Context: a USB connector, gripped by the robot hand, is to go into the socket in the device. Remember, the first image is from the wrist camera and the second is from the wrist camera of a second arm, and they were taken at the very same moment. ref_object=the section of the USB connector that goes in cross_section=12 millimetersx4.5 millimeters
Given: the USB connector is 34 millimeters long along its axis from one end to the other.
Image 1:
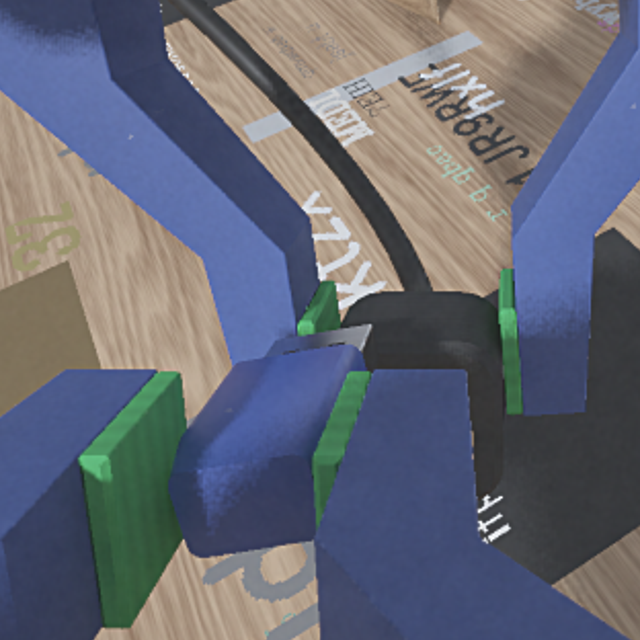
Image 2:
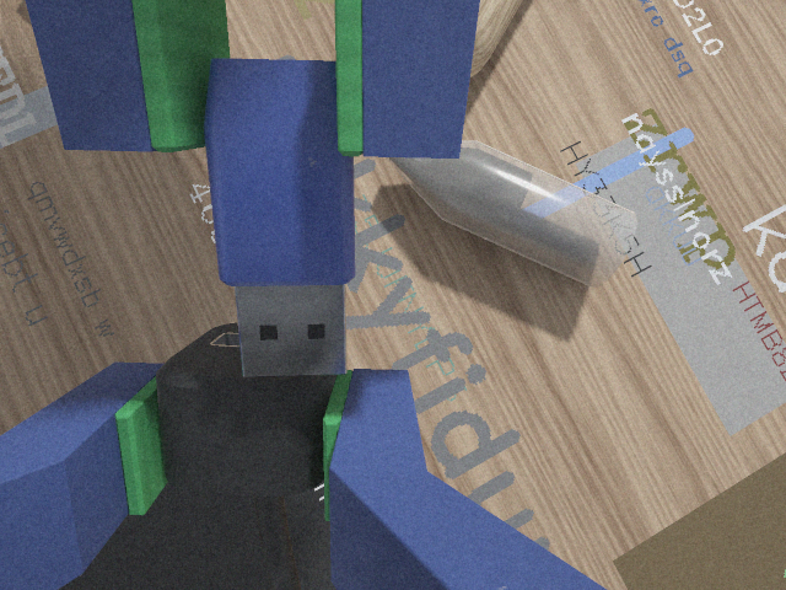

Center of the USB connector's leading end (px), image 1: (327, 348)
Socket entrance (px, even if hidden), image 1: (421, 447)
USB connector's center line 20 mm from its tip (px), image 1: (287, 428)
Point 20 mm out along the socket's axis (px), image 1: (404, 555)
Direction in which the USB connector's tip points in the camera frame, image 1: [-0.03, -0.27, 0.96]
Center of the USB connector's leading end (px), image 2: (296, 368)
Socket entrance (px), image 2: (258, 341)
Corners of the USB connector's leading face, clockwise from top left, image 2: (249, 360), (347, 358), (347, 375), (242, 378)
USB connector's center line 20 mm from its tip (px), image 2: (287, 201)
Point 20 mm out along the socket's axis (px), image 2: (253, 208)
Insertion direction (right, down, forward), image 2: [-0.02, 0.97, 0.24]
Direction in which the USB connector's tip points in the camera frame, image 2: [-0.01, 0.94, 0.33]
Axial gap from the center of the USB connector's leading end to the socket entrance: 2.7 mm
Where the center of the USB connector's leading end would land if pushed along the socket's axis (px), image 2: (297, 389)
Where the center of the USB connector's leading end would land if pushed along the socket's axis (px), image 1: (331, 337)

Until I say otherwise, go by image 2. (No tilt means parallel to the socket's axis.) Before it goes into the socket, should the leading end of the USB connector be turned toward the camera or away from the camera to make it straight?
toward

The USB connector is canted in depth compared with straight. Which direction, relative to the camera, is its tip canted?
Away from the camera

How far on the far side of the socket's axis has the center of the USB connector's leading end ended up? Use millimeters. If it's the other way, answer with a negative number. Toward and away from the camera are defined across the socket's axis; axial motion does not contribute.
-18.6

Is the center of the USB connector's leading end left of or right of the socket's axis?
Right

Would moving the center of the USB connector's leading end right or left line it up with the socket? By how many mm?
4.9 mm left

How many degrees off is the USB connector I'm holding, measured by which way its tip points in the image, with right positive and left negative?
2°

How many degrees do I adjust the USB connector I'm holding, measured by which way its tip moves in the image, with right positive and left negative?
-2°

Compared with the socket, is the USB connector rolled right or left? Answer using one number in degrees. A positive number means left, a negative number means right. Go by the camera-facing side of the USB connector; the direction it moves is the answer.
-10

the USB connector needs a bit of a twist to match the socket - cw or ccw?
cw

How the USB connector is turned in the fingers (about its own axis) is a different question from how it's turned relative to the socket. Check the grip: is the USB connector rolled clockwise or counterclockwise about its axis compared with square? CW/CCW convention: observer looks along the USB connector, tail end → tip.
Counterclockwise
